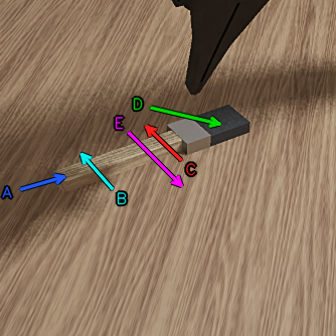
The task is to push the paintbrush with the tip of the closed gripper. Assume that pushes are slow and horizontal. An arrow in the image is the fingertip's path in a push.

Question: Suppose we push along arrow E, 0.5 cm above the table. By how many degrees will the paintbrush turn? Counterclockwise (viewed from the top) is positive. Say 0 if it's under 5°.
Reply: 45
